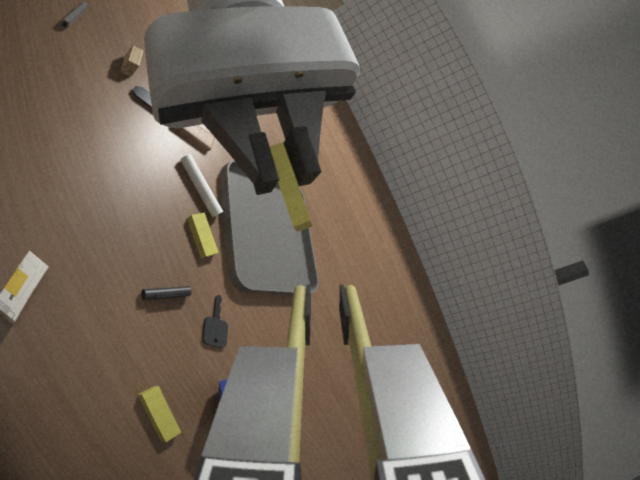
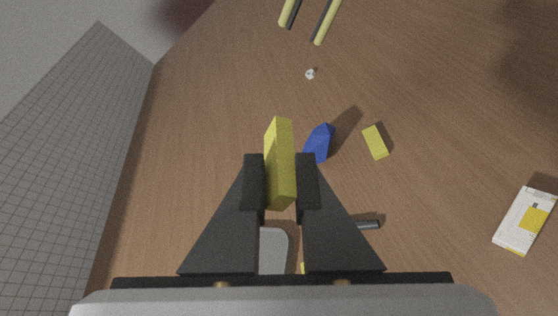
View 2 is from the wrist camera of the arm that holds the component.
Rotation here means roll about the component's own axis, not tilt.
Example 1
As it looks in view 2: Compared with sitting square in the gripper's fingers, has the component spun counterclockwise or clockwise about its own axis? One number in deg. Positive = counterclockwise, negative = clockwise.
-23
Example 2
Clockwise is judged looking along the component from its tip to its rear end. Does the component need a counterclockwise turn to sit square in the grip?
no
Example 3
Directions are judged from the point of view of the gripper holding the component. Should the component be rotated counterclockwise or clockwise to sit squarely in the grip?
counterclockwise
